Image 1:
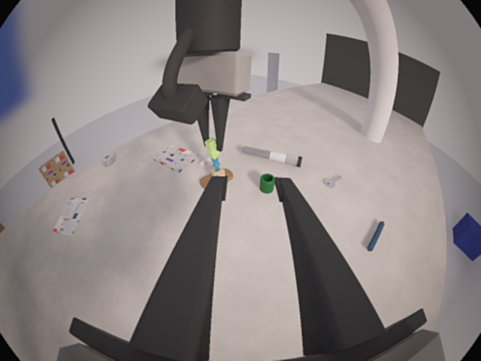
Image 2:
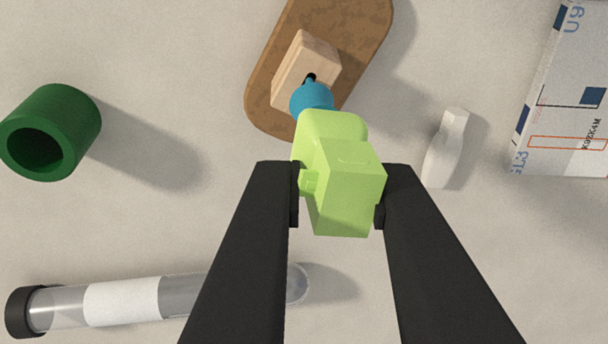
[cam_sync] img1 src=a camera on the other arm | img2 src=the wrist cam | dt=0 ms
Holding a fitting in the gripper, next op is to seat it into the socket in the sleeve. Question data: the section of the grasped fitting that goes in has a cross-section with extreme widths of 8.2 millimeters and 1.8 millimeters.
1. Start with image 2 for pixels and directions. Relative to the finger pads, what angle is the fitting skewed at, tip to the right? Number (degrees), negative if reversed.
-8
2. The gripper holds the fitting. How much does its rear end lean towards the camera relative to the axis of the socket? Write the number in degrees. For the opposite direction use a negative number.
1
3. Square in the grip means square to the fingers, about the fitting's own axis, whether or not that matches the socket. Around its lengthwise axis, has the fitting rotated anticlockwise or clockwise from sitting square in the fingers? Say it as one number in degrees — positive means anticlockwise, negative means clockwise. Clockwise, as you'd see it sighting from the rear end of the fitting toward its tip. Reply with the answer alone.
-9
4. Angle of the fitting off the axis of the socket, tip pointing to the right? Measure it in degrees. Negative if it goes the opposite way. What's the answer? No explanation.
-6
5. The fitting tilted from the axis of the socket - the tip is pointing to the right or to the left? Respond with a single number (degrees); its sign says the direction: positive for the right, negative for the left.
-6
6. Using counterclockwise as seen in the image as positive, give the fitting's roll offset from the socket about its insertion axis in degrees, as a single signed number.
17
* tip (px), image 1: (217, 169)
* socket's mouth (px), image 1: (217, 170)
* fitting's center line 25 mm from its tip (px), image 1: (214, 156)
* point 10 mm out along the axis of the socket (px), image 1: (216, 165)
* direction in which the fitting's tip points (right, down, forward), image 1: [0.11, 0.75, 0.65]
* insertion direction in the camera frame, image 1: [0.01, 0.73, 0.68]
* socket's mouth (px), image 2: (305, 87)
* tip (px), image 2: (306, 91)
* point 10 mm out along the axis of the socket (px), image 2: (307, 103)
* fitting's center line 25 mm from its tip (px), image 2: (322, 134)
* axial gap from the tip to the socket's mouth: 0.0014 m
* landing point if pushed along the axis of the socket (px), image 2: (306, 89)
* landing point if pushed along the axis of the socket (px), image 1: (217, 170)
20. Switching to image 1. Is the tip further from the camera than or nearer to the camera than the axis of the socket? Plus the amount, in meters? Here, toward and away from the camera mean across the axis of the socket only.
0.0006 m further
